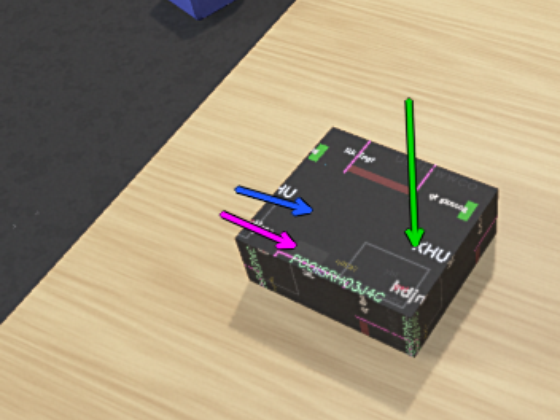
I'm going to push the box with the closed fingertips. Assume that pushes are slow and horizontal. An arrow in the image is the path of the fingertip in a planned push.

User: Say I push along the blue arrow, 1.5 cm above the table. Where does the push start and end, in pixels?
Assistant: From [238, 189] to [308, 210]

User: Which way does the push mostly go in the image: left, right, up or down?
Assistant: right

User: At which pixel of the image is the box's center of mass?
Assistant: [371, 235]

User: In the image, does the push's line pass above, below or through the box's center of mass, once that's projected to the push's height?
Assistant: Through it

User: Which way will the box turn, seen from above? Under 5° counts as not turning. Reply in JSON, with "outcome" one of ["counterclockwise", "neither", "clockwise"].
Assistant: {"outcome": "neither"}
